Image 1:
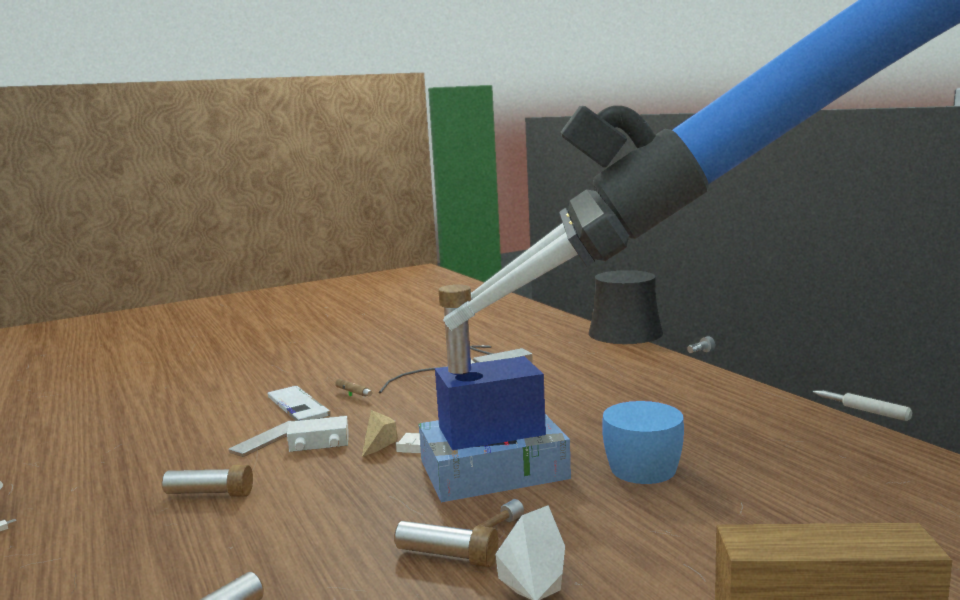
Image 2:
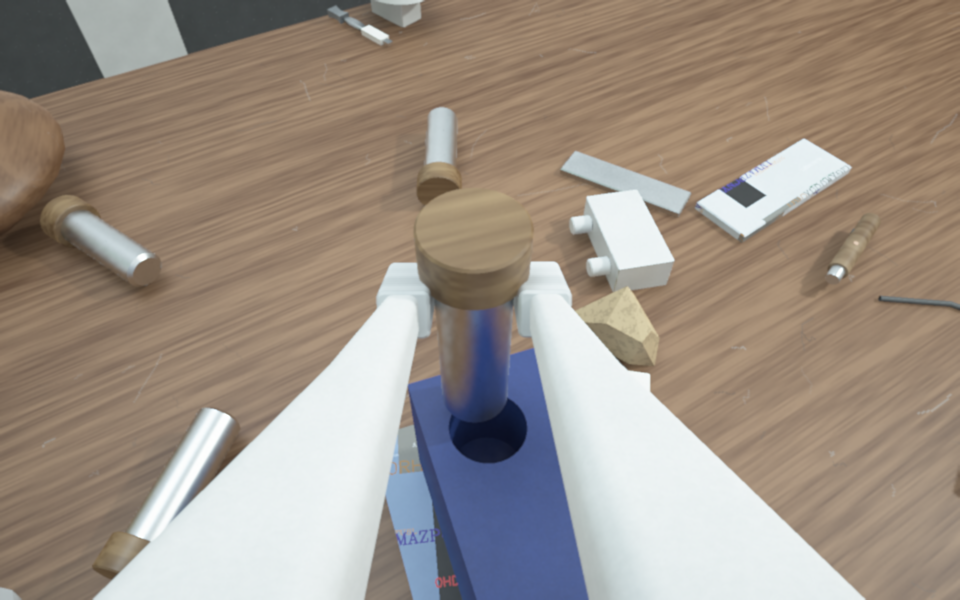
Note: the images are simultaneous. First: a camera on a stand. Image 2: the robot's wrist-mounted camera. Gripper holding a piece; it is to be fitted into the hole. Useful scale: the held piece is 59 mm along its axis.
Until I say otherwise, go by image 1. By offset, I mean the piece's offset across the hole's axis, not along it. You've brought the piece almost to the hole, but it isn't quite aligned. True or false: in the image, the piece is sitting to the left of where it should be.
True
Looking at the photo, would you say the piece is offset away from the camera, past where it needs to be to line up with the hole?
No
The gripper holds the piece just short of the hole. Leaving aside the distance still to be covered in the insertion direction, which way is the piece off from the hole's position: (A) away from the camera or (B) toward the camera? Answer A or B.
B
